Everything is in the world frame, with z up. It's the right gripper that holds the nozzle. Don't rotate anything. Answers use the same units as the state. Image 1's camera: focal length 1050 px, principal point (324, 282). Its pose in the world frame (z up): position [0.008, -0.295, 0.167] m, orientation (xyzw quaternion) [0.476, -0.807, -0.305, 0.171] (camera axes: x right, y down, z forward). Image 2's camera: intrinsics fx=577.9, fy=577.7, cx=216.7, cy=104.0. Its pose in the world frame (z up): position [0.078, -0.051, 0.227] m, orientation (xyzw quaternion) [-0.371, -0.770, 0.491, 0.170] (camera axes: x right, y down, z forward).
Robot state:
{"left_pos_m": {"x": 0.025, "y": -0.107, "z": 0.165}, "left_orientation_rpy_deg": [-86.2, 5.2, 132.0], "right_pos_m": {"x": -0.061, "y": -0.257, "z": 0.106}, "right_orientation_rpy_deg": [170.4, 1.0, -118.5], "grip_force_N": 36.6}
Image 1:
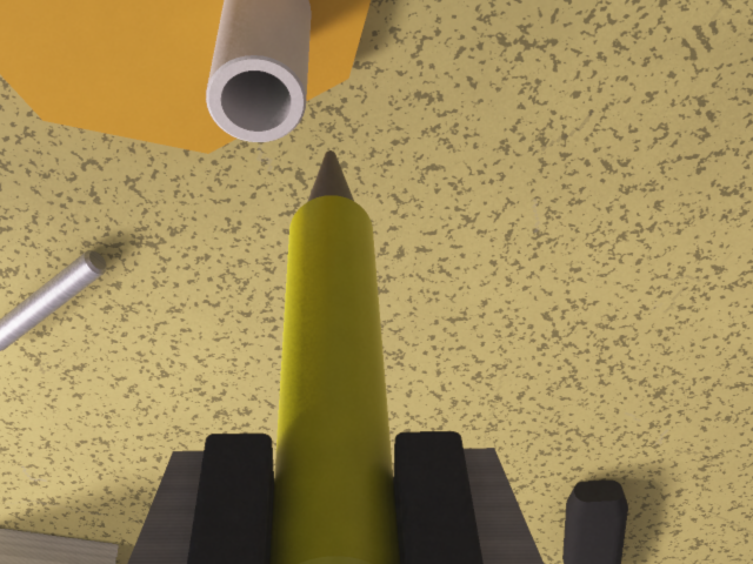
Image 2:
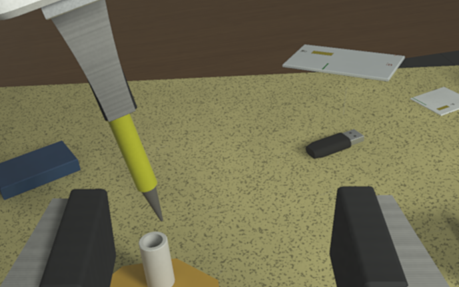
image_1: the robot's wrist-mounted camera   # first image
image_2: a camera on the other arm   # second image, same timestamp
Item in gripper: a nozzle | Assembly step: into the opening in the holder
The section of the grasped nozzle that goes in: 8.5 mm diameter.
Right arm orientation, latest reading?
[170.4, 1.0, -118.5]

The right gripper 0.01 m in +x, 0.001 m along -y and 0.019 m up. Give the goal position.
{"x": -0.051, "y": -0.258, "z": 0.125}

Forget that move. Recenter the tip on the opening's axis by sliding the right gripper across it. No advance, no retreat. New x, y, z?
{"x": -0.049, "y": -0.251, "z": 0.106}
